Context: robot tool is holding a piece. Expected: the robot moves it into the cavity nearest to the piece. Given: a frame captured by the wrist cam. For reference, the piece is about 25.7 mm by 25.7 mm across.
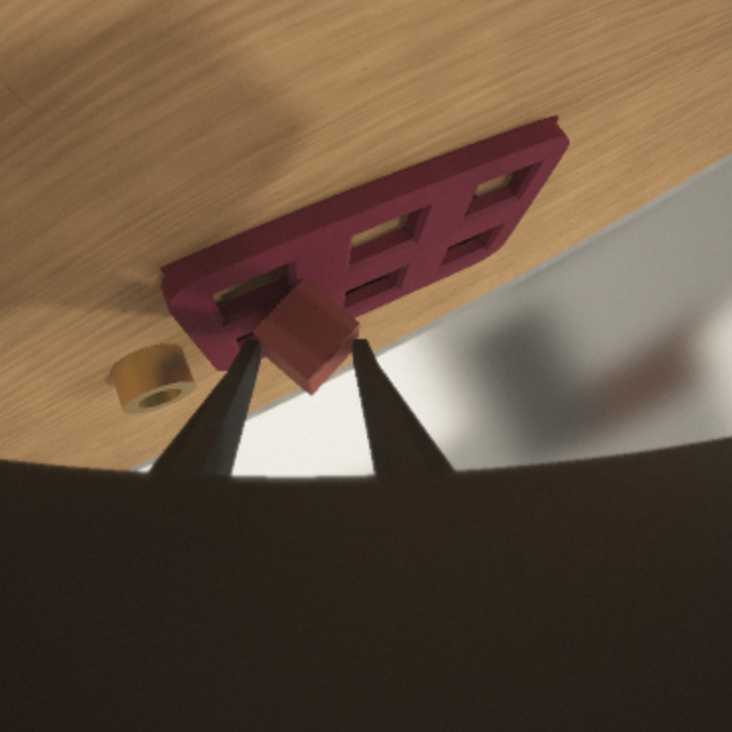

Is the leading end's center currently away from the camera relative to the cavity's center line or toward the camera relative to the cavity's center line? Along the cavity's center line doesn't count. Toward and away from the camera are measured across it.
away

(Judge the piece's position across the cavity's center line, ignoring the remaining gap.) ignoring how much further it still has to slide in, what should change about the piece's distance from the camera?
make it closer

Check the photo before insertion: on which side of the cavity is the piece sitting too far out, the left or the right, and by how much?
The right, 5.1 mm

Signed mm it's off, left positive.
-5.1 mm

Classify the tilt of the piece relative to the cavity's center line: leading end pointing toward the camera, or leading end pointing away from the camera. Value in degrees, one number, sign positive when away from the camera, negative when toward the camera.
0.5

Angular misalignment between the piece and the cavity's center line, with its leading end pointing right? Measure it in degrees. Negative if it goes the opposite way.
-23.9

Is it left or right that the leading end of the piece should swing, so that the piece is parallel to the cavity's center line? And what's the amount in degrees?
23.9° right

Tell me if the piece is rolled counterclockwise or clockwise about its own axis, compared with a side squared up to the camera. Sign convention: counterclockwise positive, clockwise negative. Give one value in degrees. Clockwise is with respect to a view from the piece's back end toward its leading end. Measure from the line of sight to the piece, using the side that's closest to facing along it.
-11.5

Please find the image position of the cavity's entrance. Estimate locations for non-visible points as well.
[255, 296]

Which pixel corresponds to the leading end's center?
[281, 316]

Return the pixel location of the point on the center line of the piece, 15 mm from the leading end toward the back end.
[312, 343]

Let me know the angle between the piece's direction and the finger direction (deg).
67.7

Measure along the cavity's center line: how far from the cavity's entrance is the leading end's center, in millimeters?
5.5 mm

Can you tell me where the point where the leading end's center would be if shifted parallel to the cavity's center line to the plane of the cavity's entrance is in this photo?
[275, 303]
